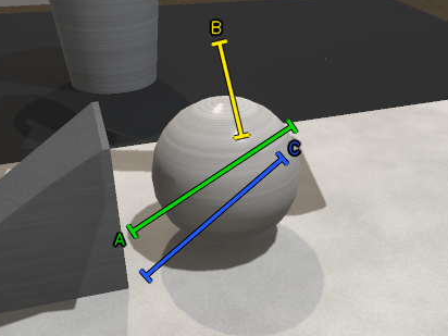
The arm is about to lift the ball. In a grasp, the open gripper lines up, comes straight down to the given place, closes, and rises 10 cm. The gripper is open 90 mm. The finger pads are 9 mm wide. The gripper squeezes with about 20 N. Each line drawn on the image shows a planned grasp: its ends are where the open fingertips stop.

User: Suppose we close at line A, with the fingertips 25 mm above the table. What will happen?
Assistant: It's held firmly, and lifts cleanly.
